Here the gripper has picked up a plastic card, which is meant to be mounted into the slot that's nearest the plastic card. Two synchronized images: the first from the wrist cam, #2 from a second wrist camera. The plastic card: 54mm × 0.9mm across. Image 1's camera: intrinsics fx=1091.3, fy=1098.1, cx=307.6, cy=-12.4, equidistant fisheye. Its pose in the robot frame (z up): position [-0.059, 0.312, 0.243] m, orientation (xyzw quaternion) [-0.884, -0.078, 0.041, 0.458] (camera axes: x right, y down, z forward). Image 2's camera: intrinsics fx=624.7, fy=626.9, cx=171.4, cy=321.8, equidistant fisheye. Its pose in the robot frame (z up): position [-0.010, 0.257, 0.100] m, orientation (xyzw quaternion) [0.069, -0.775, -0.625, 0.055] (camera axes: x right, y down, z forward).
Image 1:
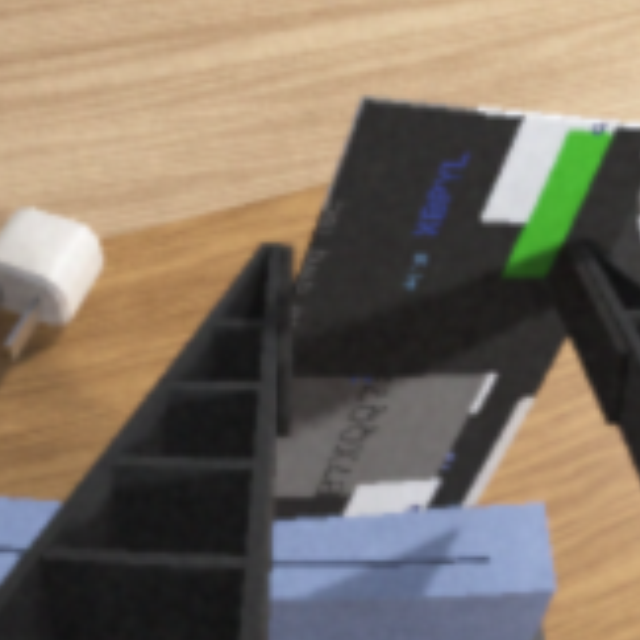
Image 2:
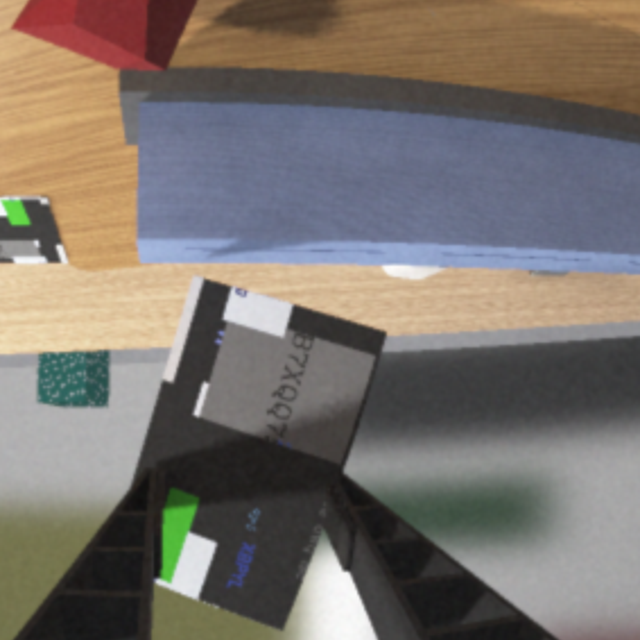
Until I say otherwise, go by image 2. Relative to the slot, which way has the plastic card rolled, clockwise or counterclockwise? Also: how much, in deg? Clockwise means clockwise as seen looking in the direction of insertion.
16 degrees counterclockwise
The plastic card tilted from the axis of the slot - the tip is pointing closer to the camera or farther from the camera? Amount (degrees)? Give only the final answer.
11 degrees closer
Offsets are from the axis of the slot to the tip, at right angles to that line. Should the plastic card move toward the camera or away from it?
toward
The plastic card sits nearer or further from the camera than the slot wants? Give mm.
Further, 4 mm.
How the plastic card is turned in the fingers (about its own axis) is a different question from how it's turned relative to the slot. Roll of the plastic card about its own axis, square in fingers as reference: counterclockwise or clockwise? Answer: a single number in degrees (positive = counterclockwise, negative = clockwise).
18
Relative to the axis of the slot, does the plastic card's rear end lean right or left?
Left
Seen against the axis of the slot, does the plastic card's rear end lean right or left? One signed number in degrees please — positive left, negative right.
19
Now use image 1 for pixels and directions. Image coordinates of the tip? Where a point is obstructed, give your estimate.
x=347, y=515
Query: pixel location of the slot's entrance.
x=346, y=563
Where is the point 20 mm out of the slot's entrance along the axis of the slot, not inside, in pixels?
x=349, y=516
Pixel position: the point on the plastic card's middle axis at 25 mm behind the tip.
x=393, y=421
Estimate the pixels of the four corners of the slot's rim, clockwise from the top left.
x=208, y=559, x=483, y=556, x=484, y=562, x=207, y=565
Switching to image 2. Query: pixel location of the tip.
x=288, y=302
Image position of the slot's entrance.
x=288, y=250
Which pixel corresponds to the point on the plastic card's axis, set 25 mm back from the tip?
x=261, y=393
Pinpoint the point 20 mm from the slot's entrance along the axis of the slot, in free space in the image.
x=292, y=325
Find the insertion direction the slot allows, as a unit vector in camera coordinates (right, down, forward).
[0.00, -0.98, 0.21]
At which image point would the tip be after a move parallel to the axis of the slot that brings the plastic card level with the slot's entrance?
x=286, y=254
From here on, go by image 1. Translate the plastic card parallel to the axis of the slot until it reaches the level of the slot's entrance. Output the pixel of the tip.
x=345, y=545
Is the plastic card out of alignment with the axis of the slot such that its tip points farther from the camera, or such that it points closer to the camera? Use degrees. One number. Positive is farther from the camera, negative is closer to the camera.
-15
